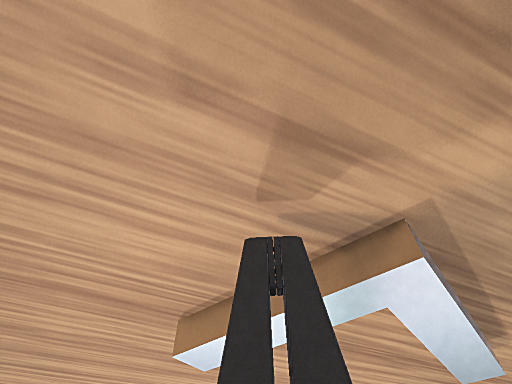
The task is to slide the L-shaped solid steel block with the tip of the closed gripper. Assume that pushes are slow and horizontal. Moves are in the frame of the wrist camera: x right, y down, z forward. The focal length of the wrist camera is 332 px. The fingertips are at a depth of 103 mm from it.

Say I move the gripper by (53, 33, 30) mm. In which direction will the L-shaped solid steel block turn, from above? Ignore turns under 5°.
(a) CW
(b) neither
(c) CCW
a
